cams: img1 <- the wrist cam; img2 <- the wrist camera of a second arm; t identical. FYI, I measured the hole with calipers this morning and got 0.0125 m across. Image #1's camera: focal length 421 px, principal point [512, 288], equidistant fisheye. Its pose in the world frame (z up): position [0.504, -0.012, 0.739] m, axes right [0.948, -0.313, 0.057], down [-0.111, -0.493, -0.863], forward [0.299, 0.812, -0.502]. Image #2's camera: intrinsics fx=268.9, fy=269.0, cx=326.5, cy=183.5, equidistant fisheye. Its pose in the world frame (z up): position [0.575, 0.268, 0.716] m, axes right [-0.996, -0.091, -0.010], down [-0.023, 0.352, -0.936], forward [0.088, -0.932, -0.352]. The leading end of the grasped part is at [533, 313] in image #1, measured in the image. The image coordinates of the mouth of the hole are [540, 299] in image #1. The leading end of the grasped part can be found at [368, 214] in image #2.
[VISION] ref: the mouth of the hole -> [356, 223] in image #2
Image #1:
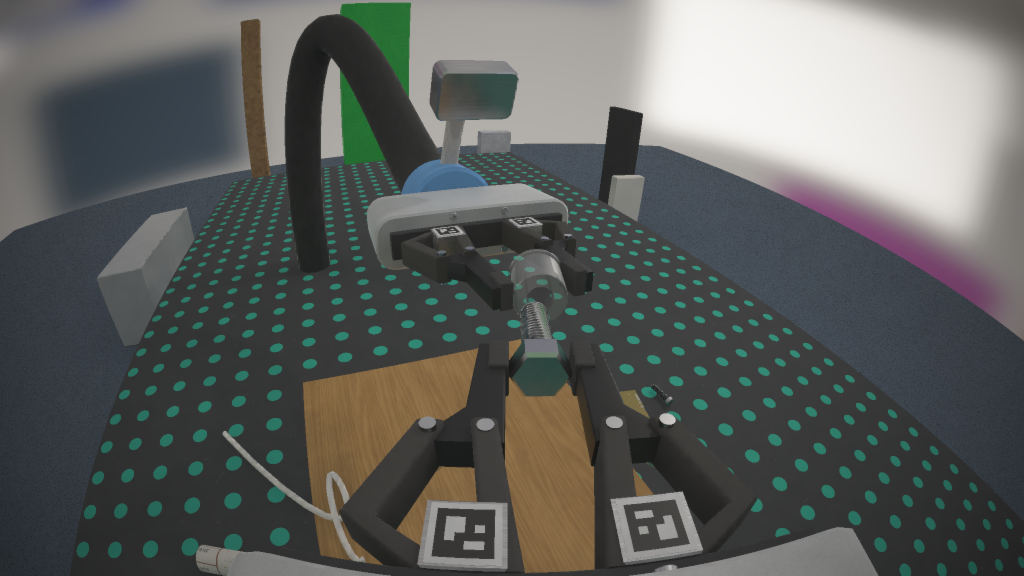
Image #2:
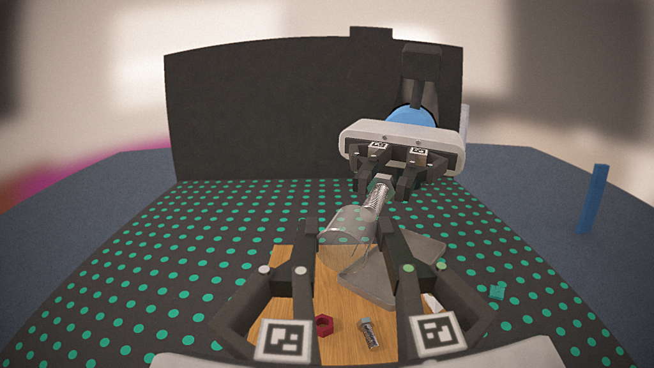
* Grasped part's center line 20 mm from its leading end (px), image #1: [536, 339]
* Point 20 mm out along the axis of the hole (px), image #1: [544, 322]
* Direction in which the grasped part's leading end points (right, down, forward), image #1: [-0.01, -0.43, 0.90]
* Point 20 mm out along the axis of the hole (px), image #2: [365, 207]
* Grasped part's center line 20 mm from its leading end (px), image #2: [376, 199]
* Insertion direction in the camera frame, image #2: [-0.38, 0.40, -0.83]
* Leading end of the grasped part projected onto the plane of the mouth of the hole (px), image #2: [362, 225]
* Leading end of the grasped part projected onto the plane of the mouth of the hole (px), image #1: [531, 299]

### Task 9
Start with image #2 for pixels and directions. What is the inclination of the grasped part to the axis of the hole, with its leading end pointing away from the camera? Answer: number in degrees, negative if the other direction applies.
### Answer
0.4

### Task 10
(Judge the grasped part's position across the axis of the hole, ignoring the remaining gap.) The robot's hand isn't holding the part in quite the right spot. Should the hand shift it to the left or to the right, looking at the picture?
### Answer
It should shift it to the left.

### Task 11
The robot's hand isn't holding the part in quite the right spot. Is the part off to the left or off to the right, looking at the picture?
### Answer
It's off to the right.

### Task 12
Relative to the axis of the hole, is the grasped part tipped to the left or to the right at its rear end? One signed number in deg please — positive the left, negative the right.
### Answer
-1.0

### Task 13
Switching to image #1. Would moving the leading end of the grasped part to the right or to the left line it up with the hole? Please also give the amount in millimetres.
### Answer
Right, 4 mm

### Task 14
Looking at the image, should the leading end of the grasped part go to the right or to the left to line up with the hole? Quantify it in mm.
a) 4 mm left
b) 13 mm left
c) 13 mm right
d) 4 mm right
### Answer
d
